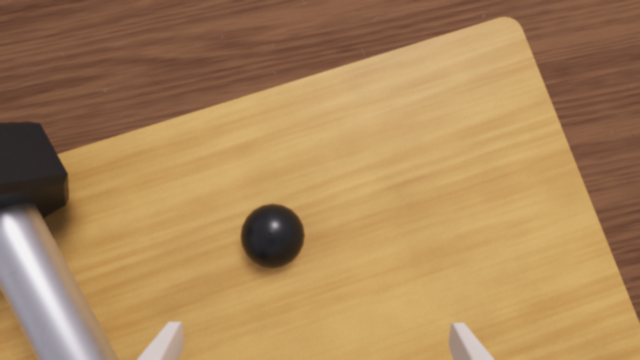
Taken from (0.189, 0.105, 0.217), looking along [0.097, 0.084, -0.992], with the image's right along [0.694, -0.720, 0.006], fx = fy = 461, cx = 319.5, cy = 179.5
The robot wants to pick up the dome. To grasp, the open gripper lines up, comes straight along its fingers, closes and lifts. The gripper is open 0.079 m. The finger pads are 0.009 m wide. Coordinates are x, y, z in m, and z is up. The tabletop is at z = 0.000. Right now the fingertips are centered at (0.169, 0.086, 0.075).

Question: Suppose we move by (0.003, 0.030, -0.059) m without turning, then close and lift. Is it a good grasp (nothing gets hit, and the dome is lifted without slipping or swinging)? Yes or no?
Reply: No

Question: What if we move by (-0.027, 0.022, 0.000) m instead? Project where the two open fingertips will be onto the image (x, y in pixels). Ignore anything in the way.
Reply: (65, 348) and (334, 349)

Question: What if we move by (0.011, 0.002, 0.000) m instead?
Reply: (205, 300) and (469, 301)

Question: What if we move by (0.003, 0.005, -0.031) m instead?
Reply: (204, 299) and (421, 300)

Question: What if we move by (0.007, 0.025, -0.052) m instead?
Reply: (189, 252) and (380, 252)

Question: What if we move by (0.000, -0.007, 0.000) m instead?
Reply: (199, 349) and (466, 350)
